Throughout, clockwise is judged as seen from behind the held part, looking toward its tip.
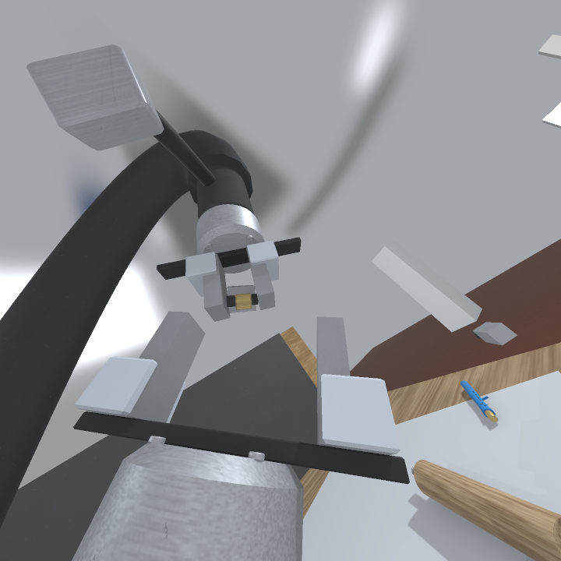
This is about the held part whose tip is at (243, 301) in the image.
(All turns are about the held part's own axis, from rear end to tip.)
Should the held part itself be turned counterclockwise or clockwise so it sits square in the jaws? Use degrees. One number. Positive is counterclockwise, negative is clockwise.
-10
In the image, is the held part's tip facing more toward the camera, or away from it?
toward
